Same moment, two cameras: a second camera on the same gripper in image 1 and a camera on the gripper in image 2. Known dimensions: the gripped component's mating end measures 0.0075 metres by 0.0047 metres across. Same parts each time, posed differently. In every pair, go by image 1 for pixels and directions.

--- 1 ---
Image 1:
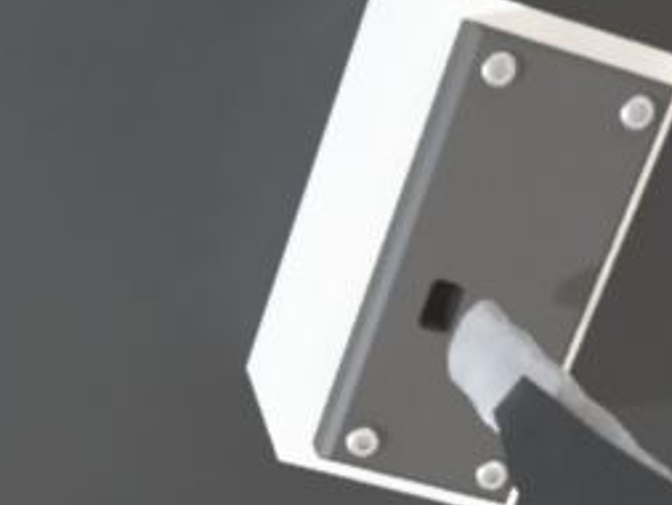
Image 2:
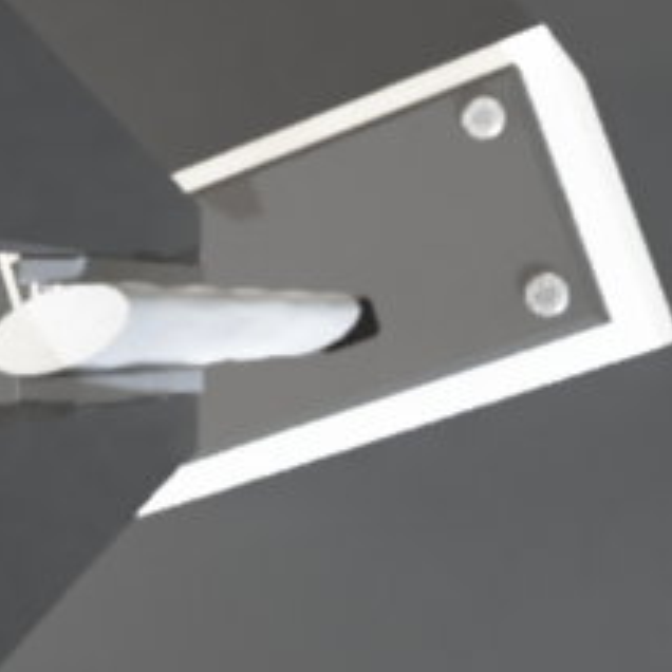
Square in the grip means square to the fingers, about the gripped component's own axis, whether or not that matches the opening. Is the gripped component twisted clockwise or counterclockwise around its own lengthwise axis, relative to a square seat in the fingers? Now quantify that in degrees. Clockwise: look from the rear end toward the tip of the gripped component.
counterclockwise, 20°
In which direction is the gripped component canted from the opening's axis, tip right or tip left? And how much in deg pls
0°
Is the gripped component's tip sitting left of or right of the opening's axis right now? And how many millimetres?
right, 0.1 mm

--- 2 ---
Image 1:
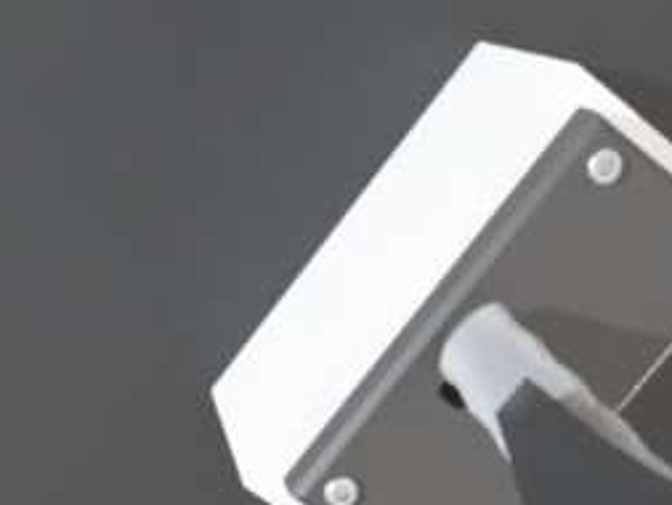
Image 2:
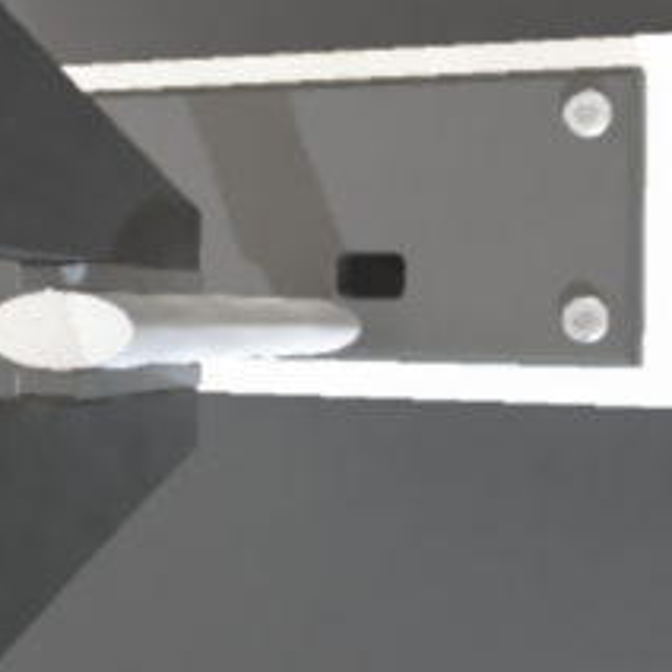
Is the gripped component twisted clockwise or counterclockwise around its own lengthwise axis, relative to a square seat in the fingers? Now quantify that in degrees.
0°
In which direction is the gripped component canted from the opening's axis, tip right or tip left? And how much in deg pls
right, 1°
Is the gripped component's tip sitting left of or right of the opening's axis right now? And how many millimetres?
left, 1.1 mm
